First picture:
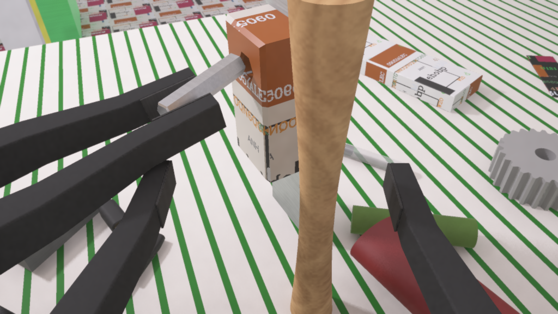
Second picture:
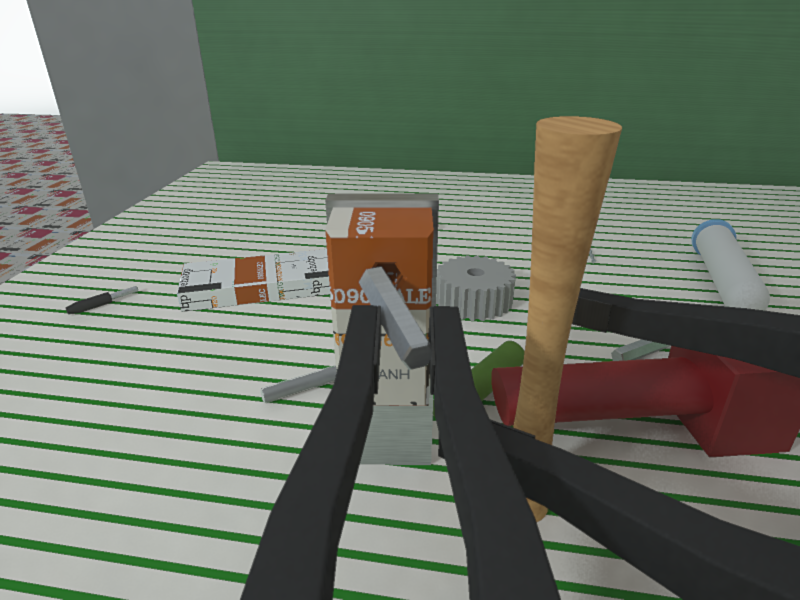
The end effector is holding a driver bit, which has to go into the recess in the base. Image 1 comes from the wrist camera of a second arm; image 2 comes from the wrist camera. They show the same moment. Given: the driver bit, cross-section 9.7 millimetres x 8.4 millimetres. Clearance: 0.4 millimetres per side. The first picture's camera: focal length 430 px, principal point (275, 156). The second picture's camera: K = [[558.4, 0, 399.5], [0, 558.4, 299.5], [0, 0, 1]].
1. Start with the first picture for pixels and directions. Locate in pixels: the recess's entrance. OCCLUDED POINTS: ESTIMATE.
(245, 67)

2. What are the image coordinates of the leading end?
(237, 63)

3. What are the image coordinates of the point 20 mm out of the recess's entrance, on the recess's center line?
(199, 81)

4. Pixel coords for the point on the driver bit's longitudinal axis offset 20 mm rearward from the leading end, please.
(202, 87)

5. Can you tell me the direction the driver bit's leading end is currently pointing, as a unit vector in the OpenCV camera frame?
[0.63, -0.59, 0.51]

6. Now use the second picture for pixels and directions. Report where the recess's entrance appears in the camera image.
(386, 278)

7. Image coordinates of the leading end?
(373, 278)

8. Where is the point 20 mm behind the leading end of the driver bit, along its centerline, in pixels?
(394, 315)

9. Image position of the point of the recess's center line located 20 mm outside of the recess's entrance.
(383, 310)

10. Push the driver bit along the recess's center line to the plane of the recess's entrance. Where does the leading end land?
(373, 276)

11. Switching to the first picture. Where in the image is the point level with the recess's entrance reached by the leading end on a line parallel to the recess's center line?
(241, 62)

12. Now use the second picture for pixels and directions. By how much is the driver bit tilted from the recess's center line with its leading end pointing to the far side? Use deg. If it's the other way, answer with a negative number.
-4

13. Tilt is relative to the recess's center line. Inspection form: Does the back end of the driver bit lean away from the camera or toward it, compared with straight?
The back end leans 4° away from the camera.

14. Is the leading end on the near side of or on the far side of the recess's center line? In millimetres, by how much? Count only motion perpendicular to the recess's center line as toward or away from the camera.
Near side, 0.2 mm

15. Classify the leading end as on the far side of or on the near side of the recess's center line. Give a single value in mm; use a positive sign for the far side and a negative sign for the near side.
-0.2

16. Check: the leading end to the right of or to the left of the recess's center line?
Left

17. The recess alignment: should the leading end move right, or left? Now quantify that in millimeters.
Right, 4.1 mm
